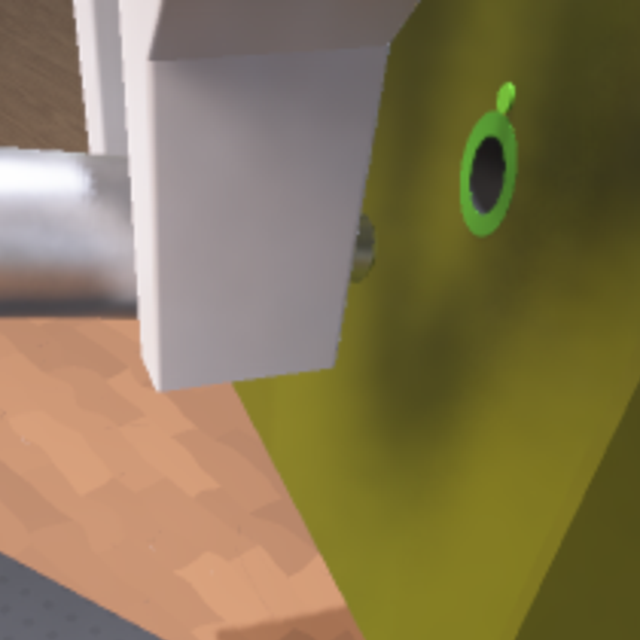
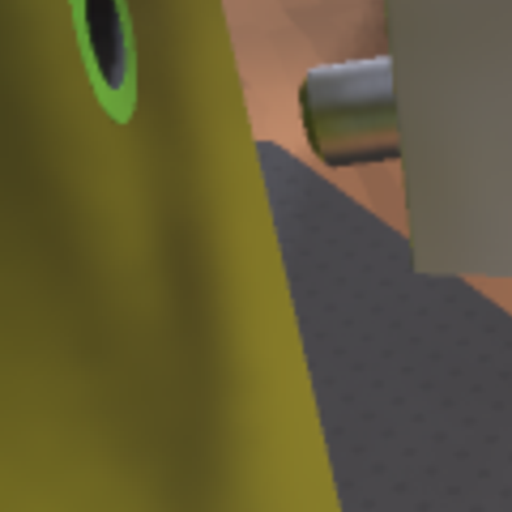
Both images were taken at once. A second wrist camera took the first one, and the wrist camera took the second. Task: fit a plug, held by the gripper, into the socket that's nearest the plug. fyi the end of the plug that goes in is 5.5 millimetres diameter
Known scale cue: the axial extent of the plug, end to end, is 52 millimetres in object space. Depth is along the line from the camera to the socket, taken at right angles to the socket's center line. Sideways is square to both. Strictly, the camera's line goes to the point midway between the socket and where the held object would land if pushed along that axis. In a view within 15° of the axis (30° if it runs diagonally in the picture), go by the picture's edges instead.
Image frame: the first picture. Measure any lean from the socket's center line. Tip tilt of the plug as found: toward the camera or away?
As found, the tip is tilted 4.3° away from the camera.
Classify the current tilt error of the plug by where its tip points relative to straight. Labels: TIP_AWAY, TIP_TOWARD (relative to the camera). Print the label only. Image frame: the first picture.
TIP_AWAY
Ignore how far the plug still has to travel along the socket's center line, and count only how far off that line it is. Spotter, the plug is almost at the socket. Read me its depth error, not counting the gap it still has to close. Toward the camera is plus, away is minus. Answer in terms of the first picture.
-1.8 mm
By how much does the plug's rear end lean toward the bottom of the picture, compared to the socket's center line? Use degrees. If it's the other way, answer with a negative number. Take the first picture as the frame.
-5.0
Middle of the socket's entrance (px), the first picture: (487, 175)
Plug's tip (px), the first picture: (366, 248)
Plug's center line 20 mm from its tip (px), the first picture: (158, 242)
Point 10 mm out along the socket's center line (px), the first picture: (385, 181)
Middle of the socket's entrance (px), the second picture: (105, 31)
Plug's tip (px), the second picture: (309, 120)
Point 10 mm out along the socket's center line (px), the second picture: (275, 30)
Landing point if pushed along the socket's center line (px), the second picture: (135, 121)
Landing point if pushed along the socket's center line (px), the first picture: (472, 240)
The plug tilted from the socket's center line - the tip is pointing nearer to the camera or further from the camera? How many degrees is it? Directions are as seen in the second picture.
0.9° further
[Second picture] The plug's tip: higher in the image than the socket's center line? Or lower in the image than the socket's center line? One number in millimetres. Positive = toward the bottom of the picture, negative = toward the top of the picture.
4.7
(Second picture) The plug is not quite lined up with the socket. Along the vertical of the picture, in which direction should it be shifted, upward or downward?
Upward
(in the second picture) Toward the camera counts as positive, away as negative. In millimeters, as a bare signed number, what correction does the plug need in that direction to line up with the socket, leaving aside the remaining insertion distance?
2.6
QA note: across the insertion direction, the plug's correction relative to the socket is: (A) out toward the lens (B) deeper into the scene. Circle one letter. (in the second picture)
A
